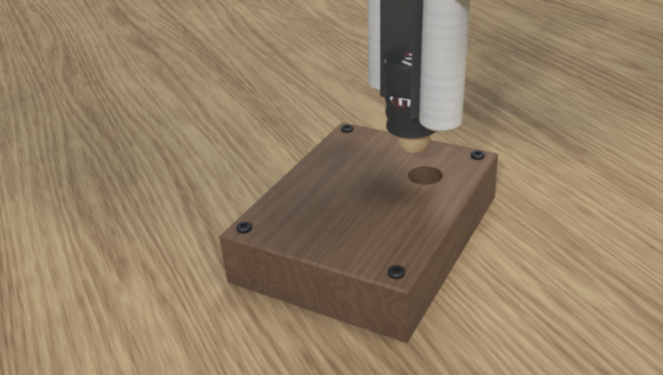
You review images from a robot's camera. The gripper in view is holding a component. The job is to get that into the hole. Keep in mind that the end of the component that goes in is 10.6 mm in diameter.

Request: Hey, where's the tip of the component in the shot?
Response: (414, 146)

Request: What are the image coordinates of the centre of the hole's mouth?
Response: (425, 175)

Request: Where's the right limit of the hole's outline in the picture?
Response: (443, 175)

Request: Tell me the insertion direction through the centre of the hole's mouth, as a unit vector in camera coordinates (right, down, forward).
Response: [0.06, 0.84, 0.54]

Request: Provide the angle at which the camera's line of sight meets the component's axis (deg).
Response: 59.4

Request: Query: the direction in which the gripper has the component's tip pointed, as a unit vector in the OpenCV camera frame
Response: [0.09, 0.83, 0.55]

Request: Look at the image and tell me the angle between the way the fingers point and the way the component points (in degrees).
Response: 3.3

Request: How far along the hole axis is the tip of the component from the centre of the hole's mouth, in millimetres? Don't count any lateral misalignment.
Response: 12.0 mm

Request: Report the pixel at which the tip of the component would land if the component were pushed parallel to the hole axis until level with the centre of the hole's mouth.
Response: (413, 178)

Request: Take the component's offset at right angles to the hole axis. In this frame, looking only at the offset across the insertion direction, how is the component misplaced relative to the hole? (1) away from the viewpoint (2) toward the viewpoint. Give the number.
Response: 2

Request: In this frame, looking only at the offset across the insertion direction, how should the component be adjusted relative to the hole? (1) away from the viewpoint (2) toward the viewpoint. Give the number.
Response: 1

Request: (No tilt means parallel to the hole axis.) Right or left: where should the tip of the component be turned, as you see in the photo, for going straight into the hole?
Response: left

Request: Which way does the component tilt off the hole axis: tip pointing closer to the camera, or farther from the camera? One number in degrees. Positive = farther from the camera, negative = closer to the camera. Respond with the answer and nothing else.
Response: 0.8
